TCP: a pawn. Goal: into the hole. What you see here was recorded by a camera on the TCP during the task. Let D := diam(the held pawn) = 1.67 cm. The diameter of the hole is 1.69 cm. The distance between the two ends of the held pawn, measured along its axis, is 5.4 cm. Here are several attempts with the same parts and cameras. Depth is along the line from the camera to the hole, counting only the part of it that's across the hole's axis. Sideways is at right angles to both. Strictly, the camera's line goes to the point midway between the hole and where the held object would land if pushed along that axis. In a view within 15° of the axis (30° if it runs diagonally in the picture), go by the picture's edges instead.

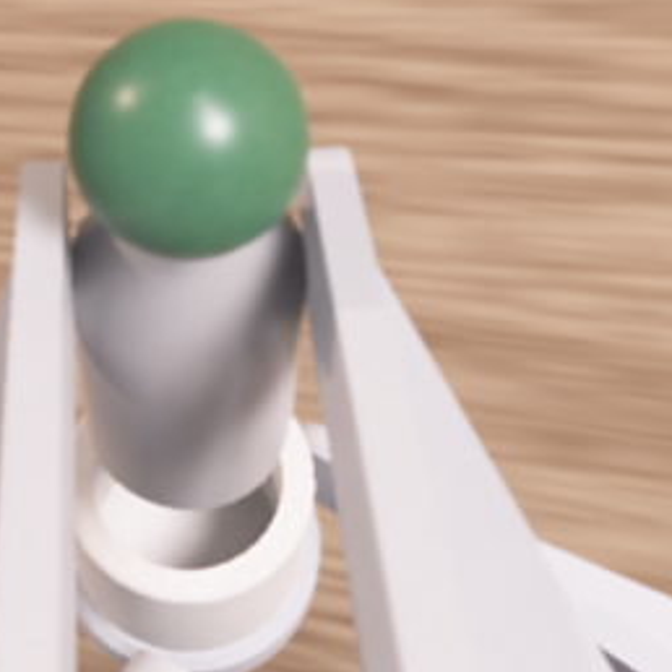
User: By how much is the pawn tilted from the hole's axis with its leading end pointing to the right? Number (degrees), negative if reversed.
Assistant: 0
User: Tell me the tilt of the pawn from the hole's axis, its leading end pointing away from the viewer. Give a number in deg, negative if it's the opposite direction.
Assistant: 0
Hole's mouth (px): [187, 476]
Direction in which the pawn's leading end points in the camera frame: [0.04, 0.50, 0.87]

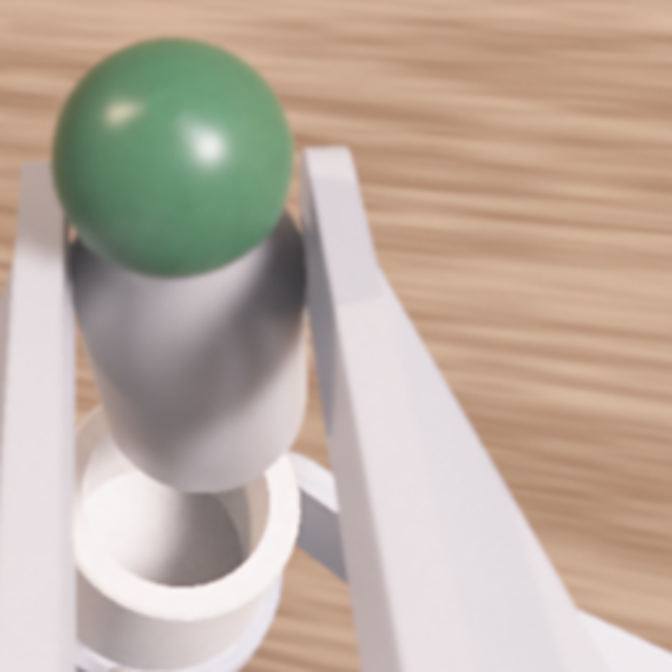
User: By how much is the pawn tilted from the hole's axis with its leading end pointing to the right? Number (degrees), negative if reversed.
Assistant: 8
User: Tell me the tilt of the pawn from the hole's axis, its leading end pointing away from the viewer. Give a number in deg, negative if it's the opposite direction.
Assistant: 8
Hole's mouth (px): [177, 495]
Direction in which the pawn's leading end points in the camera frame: [0.09, 0.44, 0.89]

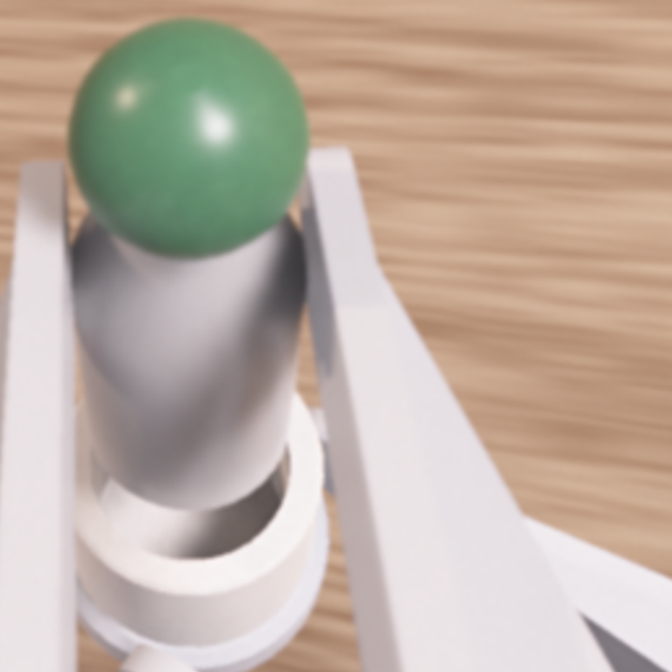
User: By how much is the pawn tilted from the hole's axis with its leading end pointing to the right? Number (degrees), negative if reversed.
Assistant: 0
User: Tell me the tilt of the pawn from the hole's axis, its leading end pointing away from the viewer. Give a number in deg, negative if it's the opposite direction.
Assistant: 0
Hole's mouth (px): [190, 462]
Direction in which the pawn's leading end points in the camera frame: [0.04, 0.50, 0.87]

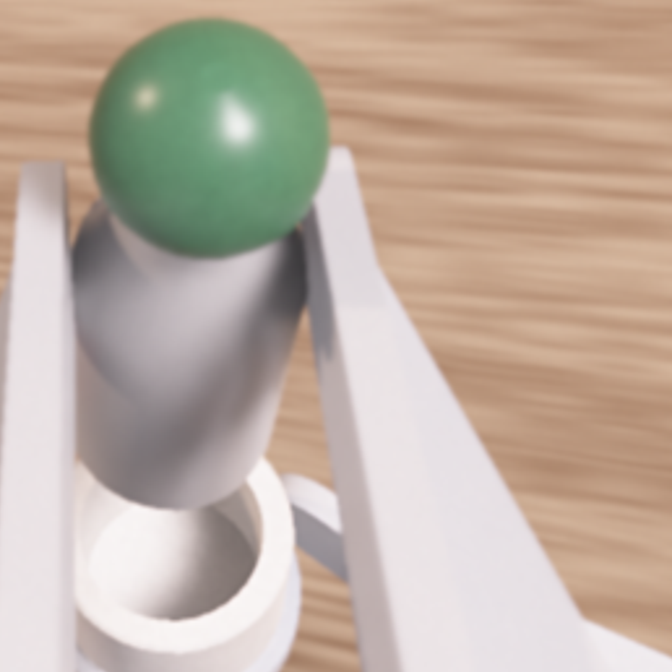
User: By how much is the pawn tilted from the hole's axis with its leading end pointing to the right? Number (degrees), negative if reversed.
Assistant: -3
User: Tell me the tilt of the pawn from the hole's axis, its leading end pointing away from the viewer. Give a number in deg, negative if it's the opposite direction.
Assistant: 0
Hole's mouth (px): [171, 529]
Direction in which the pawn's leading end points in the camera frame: [-0.02, 0.50, 0.87]

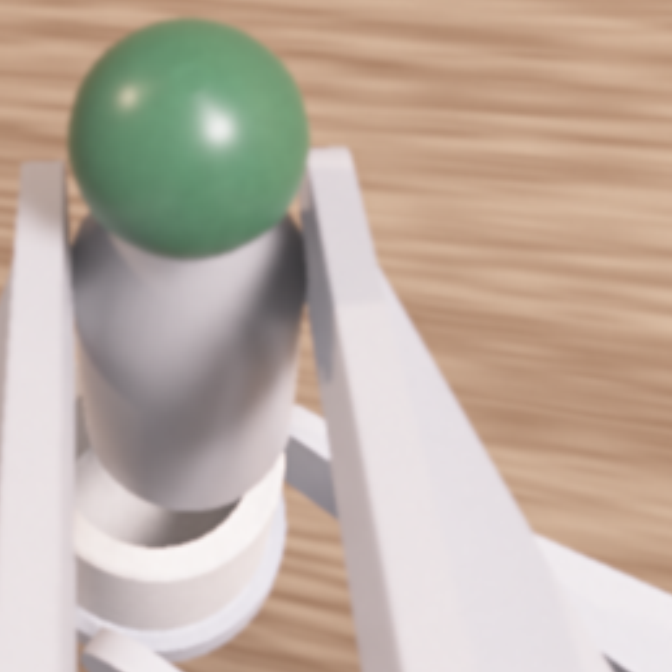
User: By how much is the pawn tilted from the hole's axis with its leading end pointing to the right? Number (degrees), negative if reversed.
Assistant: 2
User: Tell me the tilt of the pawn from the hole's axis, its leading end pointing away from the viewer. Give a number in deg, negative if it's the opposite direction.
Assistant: -1
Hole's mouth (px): [155, 452]
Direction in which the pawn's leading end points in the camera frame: [0.04, 0.50, 0.87]

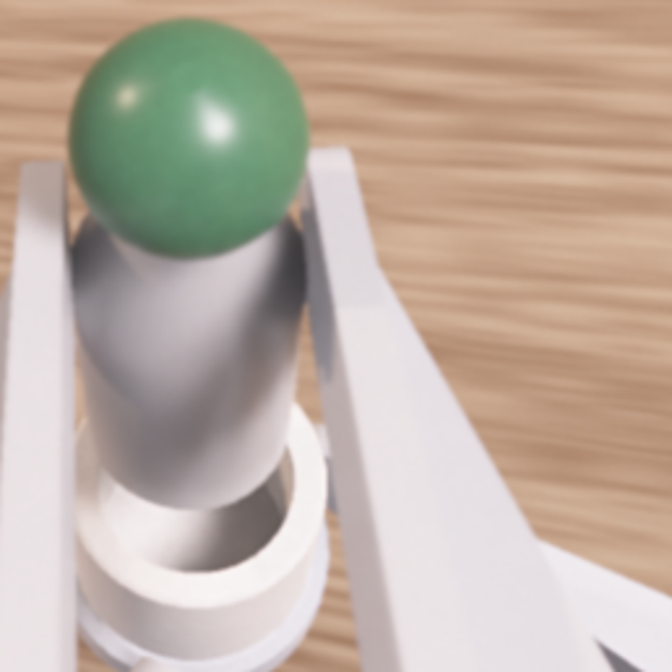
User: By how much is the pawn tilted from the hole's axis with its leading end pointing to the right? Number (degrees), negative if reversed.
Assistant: 1
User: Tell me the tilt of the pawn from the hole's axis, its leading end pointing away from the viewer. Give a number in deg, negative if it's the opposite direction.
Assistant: 1
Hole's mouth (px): [195, 476]
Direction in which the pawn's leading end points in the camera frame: [0.04, 0.50, 0.87]
